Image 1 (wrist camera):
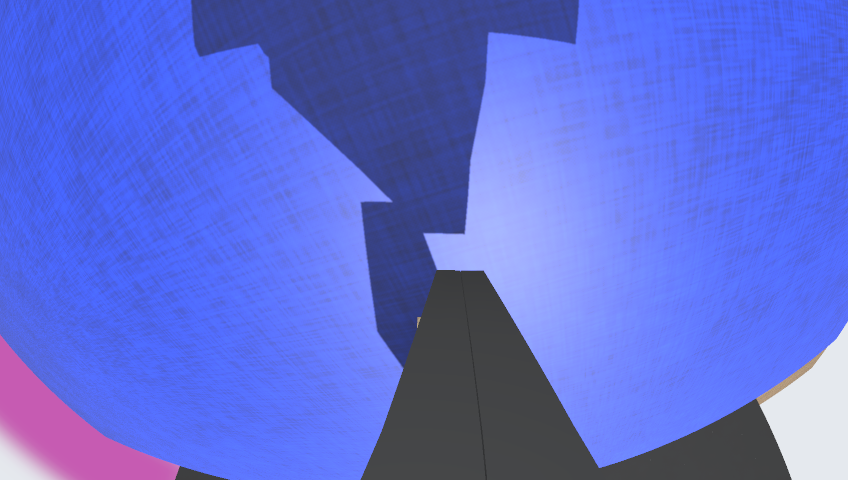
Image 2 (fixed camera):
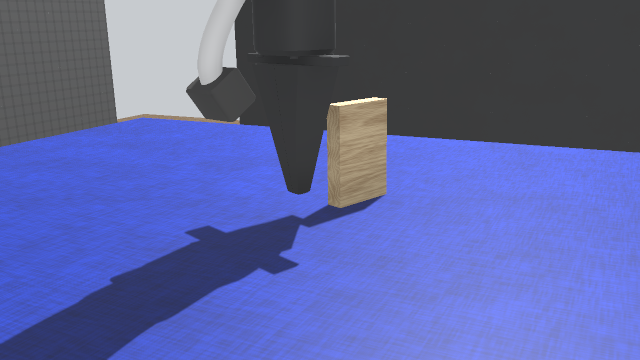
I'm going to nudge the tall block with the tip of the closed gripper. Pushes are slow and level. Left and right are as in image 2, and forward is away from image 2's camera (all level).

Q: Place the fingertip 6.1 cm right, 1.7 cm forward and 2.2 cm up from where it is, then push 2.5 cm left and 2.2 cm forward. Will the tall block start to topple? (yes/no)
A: yes
